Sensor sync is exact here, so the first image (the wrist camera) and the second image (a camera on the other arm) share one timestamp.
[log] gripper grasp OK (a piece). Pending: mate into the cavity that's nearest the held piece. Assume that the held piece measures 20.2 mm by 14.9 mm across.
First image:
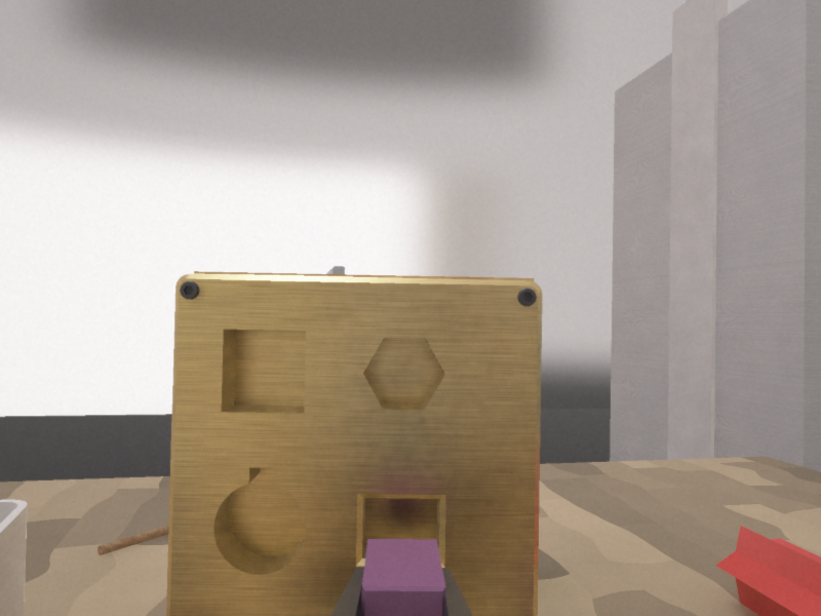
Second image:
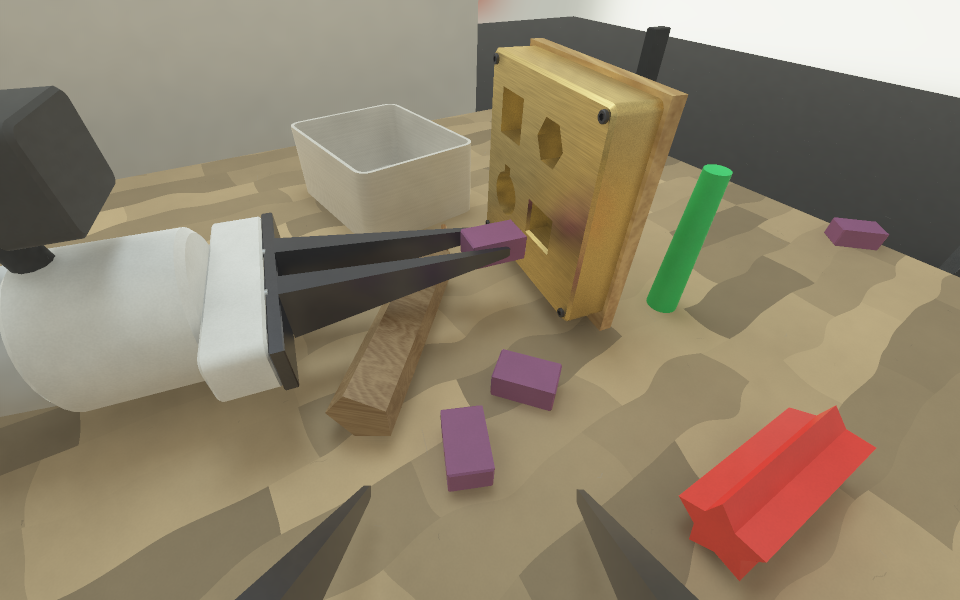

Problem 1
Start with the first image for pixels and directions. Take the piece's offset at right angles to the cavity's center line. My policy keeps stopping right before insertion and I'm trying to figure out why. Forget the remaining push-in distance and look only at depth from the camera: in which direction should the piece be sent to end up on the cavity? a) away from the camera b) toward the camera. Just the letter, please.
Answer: b
